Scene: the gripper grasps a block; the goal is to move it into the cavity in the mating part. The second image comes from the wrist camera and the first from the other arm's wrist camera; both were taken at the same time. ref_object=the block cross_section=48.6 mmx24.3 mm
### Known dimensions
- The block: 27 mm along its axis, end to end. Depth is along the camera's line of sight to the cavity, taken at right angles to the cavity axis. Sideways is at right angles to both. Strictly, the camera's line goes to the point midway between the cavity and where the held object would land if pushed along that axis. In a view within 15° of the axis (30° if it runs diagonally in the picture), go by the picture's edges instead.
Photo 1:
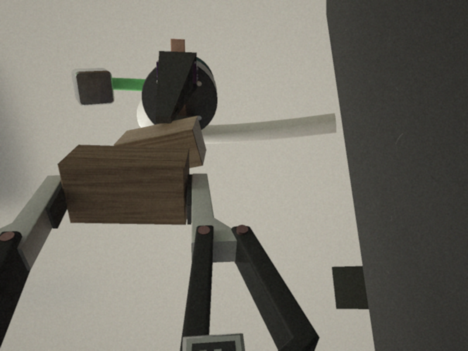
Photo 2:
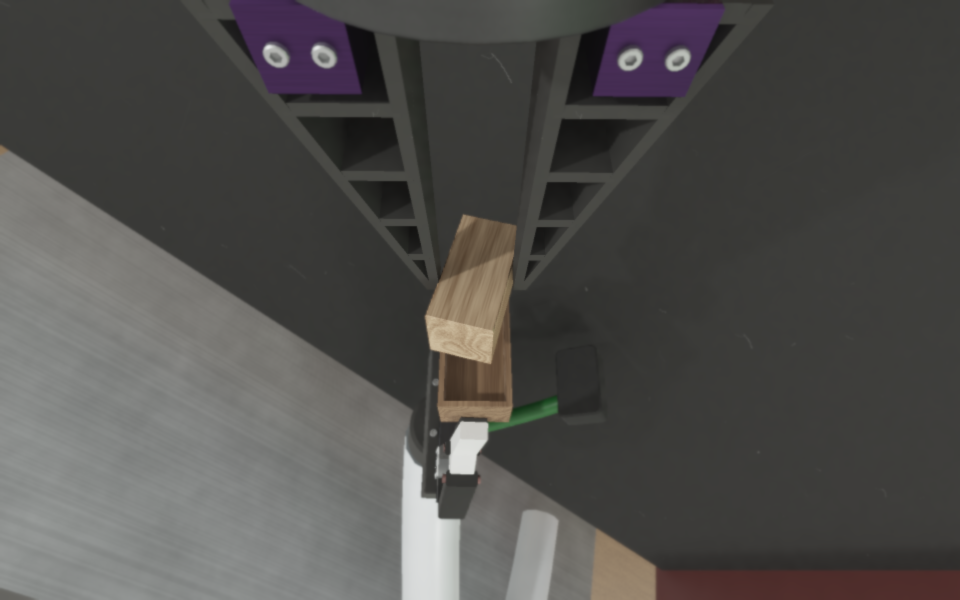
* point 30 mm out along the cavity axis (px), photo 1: [148, 152]
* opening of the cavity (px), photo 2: [475, 345]
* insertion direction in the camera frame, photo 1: [0.04, 0.45, -0.89]

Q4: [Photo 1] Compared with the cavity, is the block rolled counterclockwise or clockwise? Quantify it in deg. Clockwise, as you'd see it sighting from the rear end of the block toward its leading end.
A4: 15° clockwise

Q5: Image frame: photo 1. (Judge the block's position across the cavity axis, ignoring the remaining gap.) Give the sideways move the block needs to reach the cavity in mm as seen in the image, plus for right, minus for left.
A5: -6.6 mm

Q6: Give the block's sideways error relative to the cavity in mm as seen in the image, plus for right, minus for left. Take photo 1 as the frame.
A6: +6.6 mm

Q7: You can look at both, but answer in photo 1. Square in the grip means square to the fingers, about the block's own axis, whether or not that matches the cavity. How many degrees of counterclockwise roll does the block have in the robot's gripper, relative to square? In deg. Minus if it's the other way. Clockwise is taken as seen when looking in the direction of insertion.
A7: -15
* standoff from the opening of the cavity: 24.1 mm

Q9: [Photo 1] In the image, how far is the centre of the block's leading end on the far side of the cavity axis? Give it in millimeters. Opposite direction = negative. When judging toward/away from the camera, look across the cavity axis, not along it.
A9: -3.7

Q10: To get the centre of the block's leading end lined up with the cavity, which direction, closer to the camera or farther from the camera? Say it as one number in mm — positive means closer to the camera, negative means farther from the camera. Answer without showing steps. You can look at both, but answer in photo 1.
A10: -3.7
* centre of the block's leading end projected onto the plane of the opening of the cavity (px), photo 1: [151, 173]
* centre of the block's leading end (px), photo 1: [158, 155]
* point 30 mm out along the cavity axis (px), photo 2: [475, 315]
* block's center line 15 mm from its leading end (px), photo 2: [476, 285]
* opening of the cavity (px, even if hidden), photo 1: [136, 173]
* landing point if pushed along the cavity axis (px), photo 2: [476, 330]
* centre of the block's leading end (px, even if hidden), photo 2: [476, 305]
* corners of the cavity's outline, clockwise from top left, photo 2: [447, 296], [503, 296], [506, 401], [443, 401]
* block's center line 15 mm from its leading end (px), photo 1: [163, 146]
